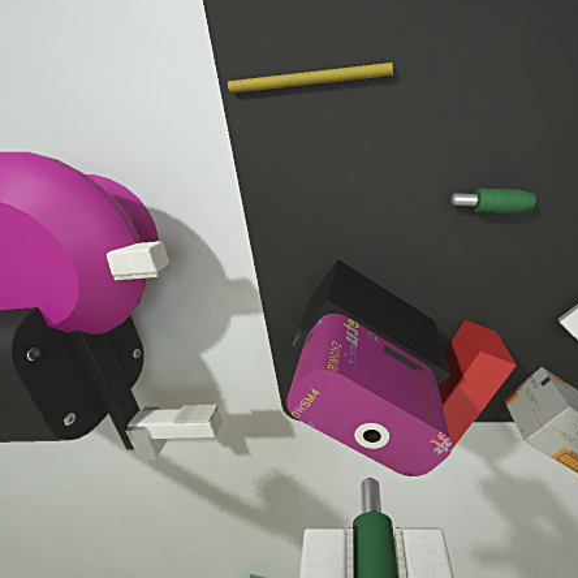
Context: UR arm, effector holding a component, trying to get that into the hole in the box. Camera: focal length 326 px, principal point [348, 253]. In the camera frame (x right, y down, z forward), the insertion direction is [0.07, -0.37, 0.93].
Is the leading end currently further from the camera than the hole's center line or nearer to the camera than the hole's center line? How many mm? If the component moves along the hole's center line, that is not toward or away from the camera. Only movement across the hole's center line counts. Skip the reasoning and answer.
0.9 mm further

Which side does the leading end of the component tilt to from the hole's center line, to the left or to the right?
Left

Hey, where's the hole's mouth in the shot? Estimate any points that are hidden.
[372, 435]

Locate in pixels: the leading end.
[369, 481]

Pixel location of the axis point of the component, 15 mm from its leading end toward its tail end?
[373, 542]

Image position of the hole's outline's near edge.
[372, 429]

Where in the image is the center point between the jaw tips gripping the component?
[373, 538]

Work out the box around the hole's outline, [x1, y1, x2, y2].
[362, 429, 381, 442]

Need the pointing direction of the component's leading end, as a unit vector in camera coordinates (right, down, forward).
[0.00, -0.37, 0.93]

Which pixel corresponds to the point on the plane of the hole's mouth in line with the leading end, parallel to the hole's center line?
[370, 437]

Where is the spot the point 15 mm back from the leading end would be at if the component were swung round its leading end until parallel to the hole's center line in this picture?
[369, 542]
